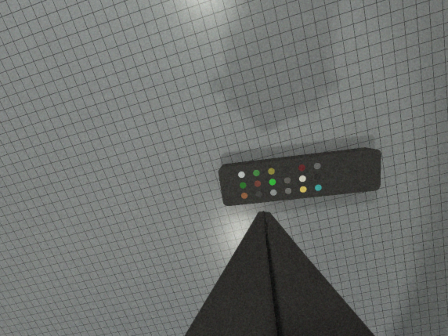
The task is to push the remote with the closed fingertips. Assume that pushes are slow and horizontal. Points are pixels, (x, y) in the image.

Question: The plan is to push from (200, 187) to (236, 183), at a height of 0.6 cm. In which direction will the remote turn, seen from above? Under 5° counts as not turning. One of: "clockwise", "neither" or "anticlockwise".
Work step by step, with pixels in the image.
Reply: In the image, it goes mostly right.
The center of mass is at (296, 176).
The push's line passes through the center of mass.
Pushing right, through the center of mass, slides it with almost no turn.
Answer: neither
